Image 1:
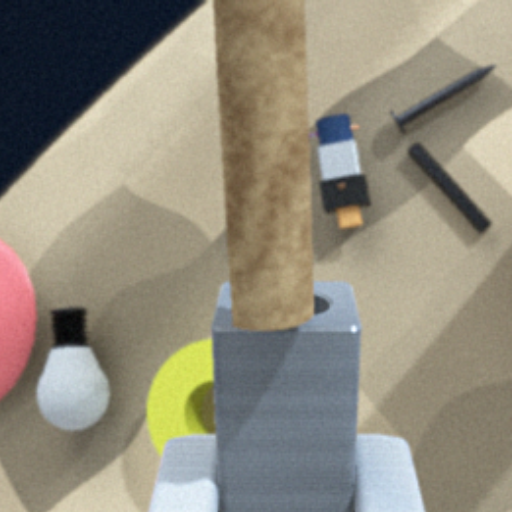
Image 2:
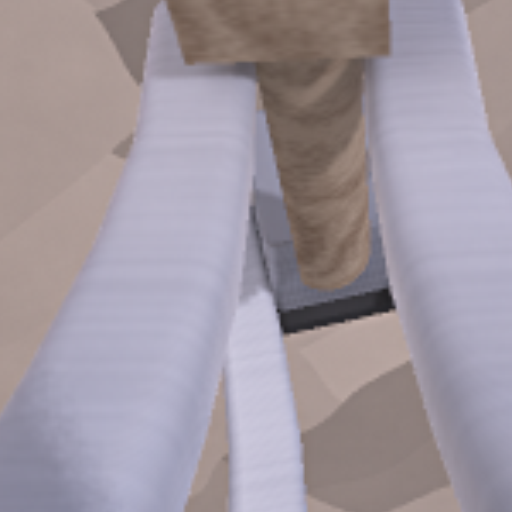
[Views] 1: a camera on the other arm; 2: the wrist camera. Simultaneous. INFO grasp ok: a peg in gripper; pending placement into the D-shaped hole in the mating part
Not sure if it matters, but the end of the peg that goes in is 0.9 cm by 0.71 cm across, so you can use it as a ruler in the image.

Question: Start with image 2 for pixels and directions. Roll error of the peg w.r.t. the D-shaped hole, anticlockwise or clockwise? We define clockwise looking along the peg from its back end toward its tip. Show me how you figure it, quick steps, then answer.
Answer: Across its tip, its midline runs from [291, 248] to [361, 246]
Matched to the D-shaped hole, that would run from [292, 255] to [360, 239]
So it's rolled about 11° clockwise
Answer: Clockwise

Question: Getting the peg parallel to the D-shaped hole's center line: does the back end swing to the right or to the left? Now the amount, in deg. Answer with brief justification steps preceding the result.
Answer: Tip at [326, 247]
50 mm back along its center line: [295, 38]
If it were straight, that would be at [321, 32]
The difference has a component of 25.6 px to the left
At about 14.28 px/mm, that's 25.6 / 14.28 = 1.8 mm
Its back end leans asin(1.8 / 50) = 2° that way, so its tip points to the right
Answer: 2° right

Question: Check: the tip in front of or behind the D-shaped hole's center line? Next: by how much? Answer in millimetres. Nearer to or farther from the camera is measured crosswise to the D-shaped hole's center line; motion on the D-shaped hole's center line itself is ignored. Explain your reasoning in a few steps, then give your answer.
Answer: Image 2: tip at [326, 247], D-shaped hole at [322, 164]
Image 1: tip at [267, 313], D-shaped hole at [286, 301]
Let g be the gap along the axis, d the offset away from image 2's camera, and s the offset to the right in image 2
s ≈ 0.2 mm
In image 2 it looks -8.4 mm out along the axis: 0.35 g + 0.94 d = -8.4
In image 1 it looks -1.2 mm out along the axis: 0.94 g + 0.33 d - 0.07 s = -1.2
Solving: g = 2.2 mm, d = -9.7 mm
Answer: 9.7 mm in front
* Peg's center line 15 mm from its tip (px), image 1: [260, 163]
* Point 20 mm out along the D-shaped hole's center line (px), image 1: [286, 120]
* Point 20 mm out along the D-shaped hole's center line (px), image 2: [320, 88]
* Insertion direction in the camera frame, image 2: [0.01, 0.45, 0.89]
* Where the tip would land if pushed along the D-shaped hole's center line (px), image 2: [326, 253]
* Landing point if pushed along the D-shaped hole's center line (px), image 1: [268, 334]

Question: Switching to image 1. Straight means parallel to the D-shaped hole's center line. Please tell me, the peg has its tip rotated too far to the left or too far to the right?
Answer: Too far to the right.

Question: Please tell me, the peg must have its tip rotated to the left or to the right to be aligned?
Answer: To the left.
